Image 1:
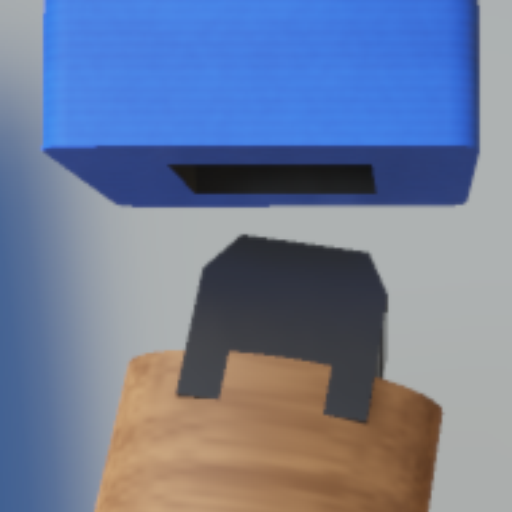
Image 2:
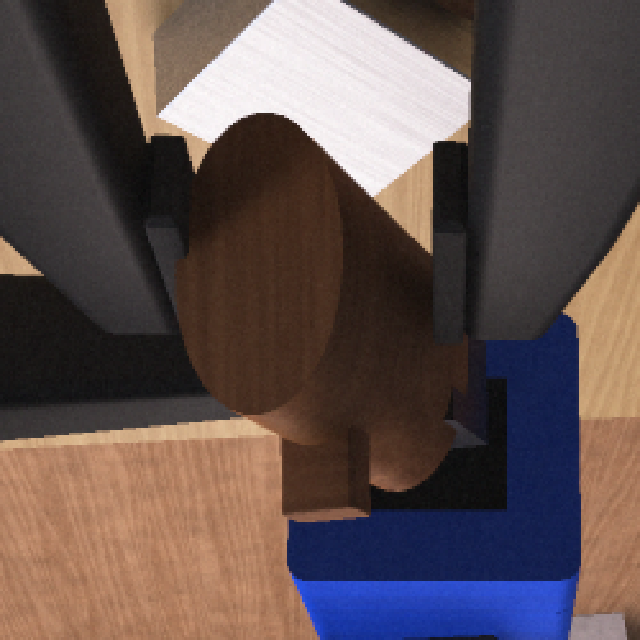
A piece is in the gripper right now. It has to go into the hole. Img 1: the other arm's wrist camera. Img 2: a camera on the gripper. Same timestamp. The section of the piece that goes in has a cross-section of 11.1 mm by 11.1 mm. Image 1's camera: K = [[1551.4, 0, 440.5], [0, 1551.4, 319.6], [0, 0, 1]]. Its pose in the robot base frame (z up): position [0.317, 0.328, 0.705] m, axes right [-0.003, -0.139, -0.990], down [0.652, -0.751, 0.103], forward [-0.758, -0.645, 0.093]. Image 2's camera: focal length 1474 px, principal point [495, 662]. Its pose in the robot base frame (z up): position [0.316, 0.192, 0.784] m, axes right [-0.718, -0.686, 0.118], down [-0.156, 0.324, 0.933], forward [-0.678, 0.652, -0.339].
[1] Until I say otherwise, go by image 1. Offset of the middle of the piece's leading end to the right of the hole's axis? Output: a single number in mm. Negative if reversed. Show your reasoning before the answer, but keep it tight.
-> Tip at [308, 269], hole at [278, 180]
Gap along the axis ≈ 5.7 mm
Pushed straight in, it lands at [307, 180]
Its miss has a component of 29.7 px to the right
Scale that way ≈ 15.79 px/mm
Offset = 29.7 / 15.79 = 1.9 mm
Final answer: 1.9
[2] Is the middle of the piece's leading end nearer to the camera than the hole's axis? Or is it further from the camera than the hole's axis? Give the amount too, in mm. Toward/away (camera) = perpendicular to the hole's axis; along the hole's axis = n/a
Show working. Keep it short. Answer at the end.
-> Image 1: tip at [308, 269], hole at [278, 180]
Image 2: tip at [435, 394], hole at [435, 443]
Let g be the gap along the axis, d the offset away from image 1's camera, and s the offset to the right in image 1
s ≈ 1.9 mm
In image 1 it looks 5.6 mm out along the axis: 0.99 g + 0.15 d = 5.6
In image 2 it looks 0.5 mm across the axis (right is positive): 0.98 d + 0.19 s = 0.5
Solving: g = 5.6 mm, d = 0.1 mm
Final answer: Further, 0.1 mm
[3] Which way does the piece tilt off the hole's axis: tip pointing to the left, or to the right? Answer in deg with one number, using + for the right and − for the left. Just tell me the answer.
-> 10
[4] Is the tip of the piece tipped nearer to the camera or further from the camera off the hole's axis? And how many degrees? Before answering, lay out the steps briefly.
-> If it were straight, the piece would be seen about 84° from end-on
It's seen about 67° from end-on
Its tail end leans 84 - 67 = 17° nearer to the camera, so its tip points further from the camera
Final answer: Further, 17 degrees
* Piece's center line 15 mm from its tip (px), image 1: [265, 495]
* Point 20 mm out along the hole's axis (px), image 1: [278, 496]
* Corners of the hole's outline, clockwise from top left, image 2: [365, 378], [506, 377], [506, 510], [362, 510]
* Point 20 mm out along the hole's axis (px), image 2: [422, 333]
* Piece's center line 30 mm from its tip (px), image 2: [265, 268]
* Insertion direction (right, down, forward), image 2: [0.00, 0.25, 0.97]
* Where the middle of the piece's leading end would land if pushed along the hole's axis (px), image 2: [438, 423]
